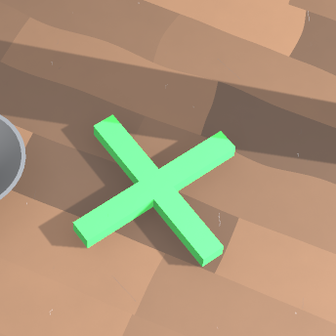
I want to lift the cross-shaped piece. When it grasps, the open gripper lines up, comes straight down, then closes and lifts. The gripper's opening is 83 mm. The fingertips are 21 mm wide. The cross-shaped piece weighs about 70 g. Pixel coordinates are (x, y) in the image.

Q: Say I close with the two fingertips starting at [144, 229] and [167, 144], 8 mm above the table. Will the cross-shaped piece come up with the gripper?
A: Yes.
